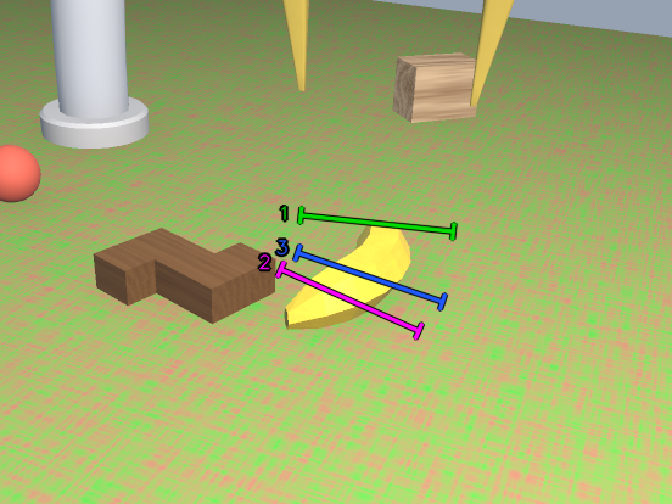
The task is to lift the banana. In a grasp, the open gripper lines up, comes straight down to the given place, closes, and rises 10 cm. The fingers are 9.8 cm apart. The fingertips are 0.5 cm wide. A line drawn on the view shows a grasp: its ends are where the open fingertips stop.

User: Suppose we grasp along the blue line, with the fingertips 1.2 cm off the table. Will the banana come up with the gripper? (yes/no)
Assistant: yes
